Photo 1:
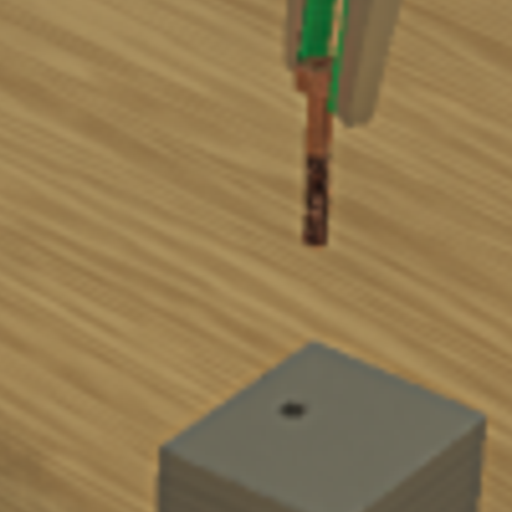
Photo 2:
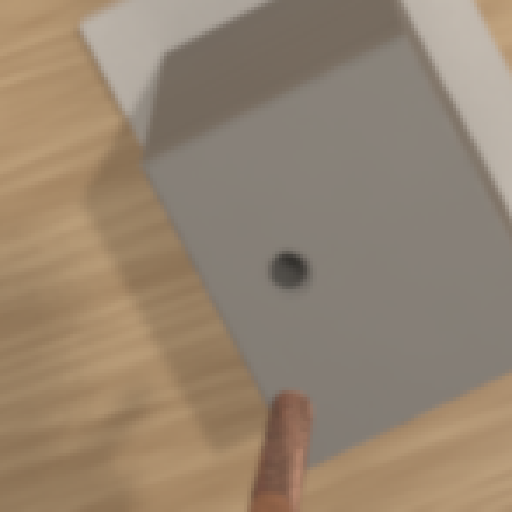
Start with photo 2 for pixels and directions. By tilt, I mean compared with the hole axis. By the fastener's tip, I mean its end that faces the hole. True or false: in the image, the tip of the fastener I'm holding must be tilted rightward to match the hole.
False
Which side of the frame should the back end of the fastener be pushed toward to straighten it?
Right
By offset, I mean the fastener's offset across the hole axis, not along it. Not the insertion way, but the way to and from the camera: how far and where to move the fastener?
2.3 mm farther from the camera
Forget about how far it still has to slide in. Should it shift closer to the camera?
No
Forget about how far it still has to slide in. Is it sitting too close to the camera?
Yes
